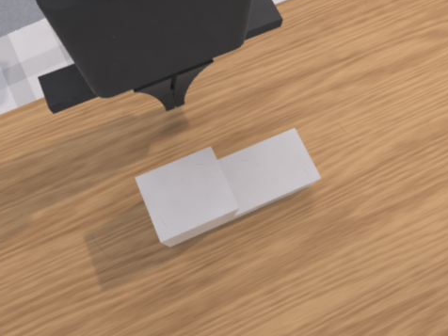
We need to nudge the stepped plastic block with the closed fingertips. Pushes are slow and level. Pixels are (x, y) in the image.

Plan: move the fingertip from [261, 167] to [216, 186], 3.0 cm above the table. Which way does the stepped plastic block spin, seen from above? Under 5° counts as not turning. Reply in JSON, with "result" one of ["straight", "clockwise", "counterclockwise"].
{"result": "straight"}
